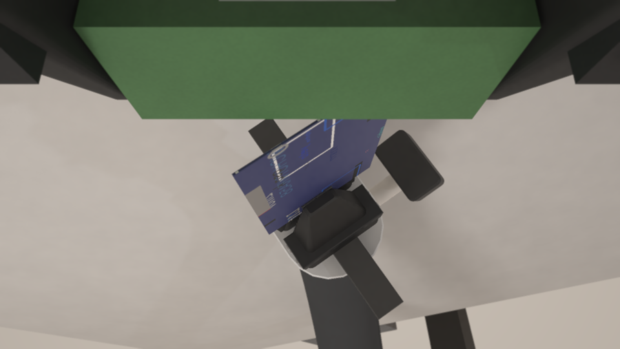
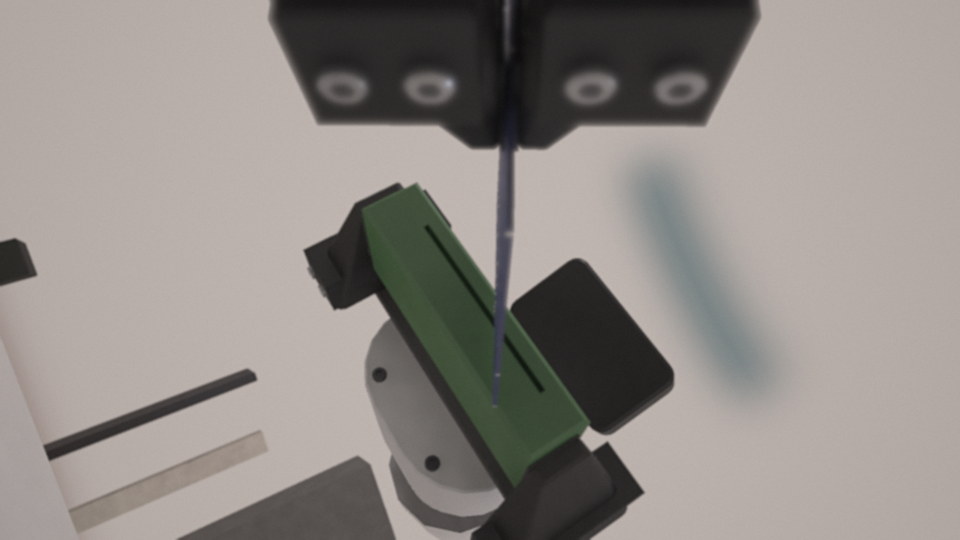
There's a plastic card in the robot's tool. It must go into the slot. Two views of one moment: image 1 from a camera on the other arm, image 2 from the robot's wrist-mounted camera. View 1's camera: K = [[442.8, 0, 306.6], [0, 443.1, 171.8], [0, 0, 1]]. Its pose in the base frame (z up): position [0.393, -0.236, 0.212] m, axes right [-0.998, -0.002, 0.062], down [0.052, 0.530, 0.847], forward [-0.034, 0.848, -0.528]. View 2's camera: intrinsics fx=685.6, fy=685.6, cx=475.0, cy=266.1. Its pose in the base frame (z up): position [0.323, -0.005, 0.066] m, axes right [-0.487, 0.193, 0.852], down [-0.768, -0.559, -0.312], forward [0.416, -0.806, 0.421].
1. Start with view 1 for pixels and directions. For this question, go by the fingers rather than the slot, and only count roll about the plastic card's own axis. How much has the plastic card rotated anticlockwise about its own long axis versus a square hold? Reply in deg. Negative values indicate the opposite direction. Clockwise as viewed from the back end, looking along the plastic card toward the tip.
0

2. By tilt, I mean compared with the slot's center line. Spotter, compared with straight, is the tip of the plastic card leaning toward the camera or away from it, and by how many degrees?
Toward the camera, 3°

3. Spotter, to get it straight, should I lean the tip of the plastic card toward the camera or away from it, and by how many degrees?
Away from the camera, 3°

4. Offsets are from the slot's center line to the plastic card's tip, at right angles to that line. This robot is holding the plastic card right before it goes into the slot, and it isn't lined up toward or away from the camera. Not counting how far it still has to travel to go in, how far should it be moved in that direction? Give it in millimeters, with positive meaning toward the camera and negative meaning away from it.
-2.8 mm

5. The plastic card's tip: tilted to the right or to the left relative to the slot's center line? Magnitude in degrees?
left, 1 deg

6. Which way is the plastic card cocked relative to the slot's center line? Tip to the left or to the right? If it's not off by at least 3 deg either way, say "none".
none

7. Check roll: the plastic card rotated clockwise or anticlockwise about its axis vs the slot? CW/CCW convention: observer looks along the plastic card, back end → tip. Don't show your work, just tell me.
clockwise

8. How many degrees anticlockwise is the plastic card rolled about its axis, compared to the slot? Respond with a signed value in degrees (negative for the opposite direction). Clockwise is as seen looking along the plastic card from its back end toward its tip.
-34

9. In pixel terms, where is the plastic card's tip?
(321, 118)

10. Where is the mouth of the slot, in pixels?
(312, 101)

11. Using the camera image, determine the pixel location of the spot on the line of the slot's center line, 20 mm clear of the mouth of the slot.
(311, 135)

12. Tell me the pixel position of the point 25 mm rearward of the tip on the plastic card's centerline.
(321, 151)

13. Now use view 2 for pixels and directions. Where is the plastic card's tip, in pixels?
(496, 300)

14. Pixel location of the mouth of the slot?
(480, 303)

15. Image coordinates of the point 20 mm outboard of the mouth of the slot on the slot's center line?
(484, 266)

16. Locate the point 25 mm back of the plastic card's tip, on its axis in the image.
(499, 255)

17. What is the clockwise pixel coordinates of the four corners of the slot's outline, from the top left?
(424, 228), (429, 226), (543, 387), (538, 391)

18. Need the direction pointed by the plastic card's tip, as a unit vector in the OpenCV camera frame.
[0.00, 0.43, 0.90]

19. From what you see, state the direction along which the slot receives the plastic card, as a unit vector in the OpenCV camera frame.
[-0.03, 0.48, 0.88]

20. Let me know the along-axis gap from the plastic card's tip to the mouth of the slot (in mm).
3.2 mm

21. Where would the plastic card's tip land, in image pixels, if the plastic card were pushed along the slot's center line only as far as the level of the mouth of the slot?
(495, 305)

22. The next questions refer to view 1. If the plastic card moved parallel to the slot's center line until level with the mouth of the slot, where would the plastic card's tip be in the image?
(322, 112)
